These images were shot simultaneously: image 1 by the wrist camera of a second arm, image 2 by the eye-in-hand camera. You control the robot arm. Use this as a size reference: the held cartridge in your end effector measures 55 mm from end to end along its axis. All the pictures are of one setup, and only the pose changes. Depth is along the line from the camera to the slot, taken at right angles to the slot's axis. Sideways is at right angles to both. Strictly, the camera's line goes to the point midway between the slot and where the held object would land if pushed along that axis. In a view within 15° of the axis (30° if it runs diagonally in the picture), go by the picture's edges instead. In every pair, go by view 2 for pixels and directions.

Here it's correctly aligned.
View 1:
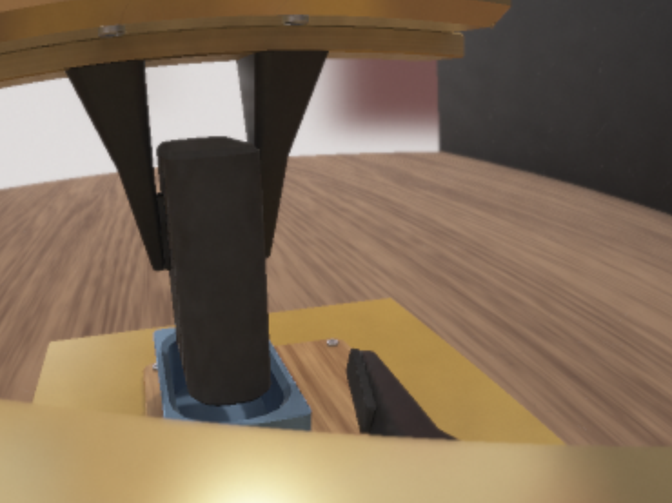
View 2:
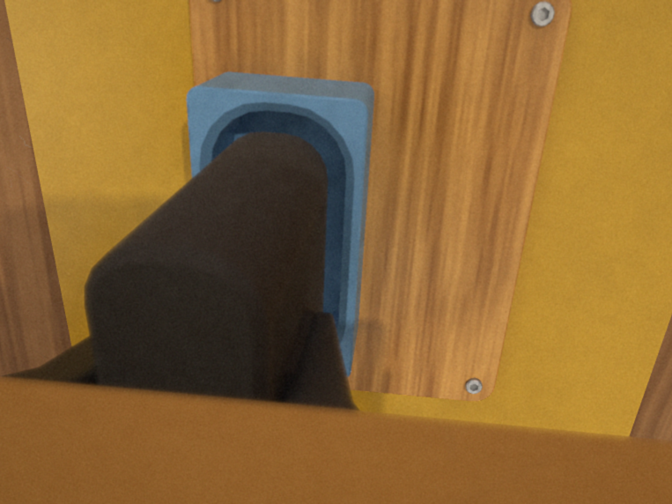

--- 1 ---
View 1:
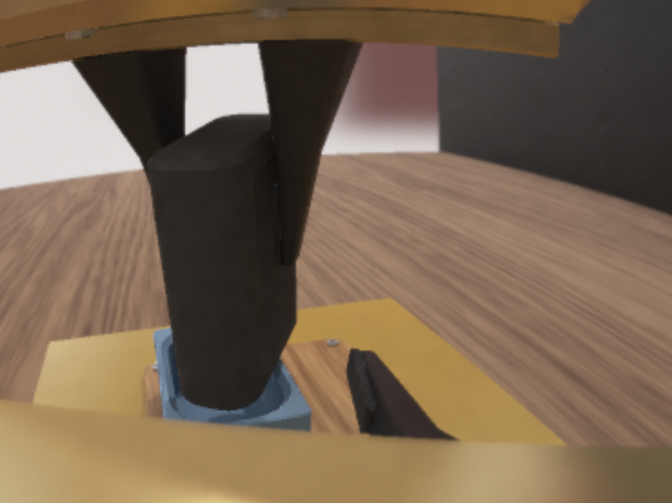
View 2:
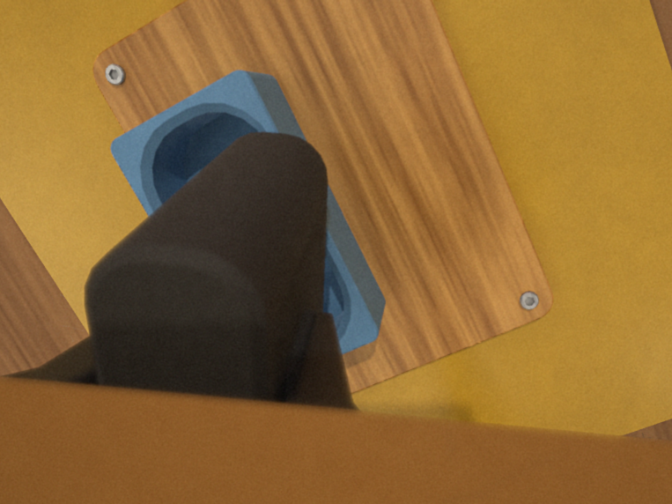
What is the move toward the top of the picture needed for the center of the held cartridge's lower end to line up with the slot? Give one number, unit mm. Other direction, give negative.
0
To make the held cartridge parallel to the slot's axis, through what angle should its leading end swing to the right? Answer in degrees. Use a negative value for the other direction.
2
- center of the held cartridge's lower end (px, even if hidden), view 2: (276, 251)
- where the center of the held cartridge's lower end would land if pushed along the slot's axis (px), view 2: (280, 247)
